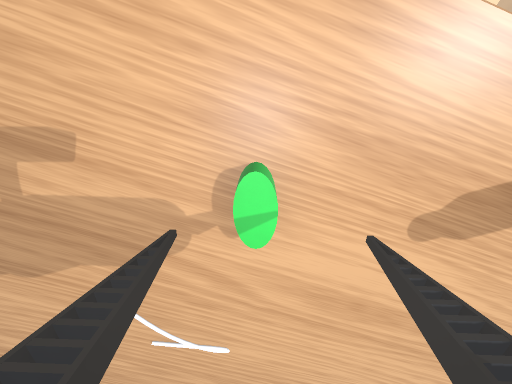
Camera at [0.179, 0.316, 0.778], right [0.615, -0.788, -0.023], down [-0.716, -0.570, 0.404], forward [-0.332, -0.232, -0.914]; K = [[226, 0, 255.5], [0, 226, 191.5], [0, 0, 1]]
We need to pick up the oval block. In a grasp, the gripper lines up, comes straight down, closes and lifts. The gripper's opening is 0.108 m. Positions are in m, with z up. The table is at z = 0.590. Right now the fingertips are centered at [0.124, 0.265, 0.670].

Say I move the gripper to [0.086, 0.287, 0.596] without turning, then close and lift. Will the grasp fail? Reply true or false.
false

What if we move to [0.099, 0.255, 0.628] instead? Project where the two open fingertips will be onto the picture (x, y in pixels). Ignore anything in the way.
[190, 229] and [328, 233]

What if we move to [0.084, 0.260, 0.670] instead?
[153, 277] and [323, 283]

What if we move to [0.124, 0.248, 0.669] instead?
[202, 247] and [386, 253]

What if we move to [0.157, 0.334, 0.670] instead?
[80, 103] and [320, 109]

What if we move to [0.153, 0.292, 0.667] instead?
[161, 165] and [373, 171]

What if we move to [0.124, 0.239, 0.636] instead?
[224, 225] and [371, 230]

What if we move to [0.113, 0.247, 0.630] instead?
[208, 224] and [349, 229]

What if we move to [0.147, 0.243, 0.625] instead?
[239, 194] and [386, 198]
